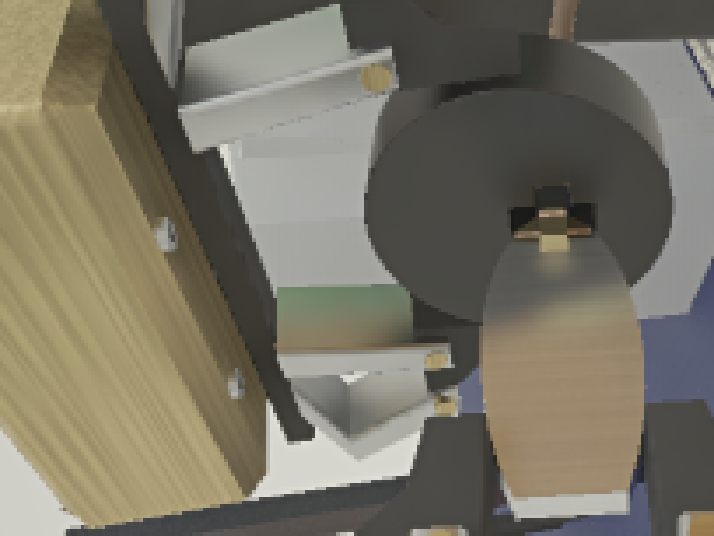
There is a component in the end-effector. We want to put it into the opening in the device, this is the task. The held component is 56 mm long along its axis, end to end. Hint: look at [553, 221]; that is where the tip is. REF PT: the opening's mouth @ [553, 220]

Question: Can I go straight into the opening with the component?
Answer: Yes. It's lined up and straight, so push it straight in.
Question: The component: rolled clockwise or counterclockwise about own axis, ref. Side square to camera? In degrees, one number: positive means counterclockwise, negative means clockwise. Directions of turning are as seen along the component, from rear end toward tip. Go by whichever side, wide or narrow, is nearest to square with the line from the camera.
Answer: 0
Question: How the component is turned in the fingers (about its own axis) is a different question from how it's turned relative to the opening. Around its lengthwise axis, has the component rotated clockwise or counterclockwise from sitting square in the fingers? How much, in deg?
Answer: 0°
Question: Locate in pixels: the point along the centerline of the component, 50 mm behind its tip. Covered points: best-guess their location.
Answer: [568, 466]
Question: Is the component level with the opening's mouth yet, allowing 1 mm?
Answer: yes
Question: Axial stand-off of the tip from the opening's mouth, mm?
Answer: 0.2 mm
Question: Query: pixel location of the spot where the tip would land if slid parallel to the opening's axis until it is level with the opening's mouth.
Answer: [552, 220]
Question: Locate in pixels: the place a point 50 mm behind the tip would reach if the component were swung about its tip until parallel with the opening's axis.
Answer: [567, 465]
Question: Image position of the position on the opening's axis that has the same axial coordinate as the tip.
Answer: [553, 220]
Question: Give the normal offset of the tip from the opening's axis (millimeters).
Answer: 0.1 mm
